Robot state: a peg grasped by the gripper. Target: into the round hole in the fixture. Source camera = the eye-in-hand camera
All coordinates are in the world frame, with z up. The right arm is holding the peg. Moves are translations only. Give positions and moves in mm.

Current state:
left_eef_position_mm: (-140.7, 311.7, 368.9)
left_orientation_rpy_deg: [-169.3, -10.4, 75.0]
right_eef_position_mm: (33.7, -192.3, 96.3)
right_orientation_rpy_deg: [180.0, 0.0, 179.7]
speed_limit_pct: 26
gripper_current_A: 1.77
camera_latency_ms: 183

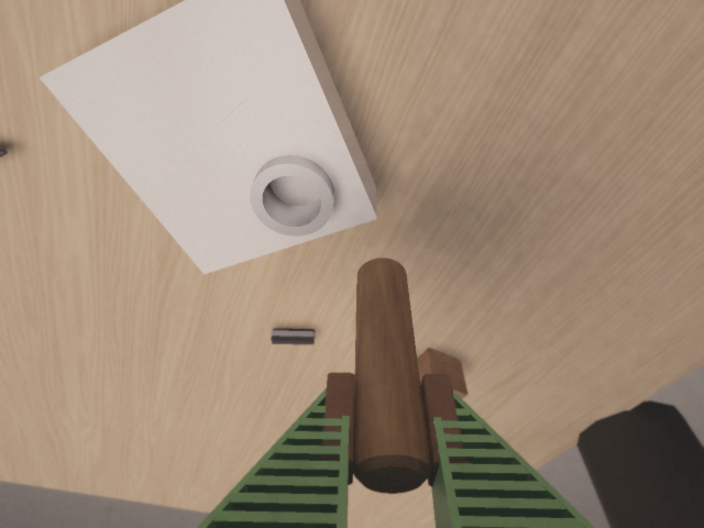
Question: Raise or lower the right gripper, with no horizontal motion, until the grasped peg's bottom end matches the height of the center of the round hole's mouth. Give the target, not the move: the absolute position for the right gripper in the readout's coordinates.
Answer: (33.7, -192.3, 80.7)
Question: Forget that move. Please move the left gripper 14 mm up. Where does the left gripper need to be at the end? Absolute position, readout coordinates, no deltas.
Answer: (-140.7, 311.7, 382.9)
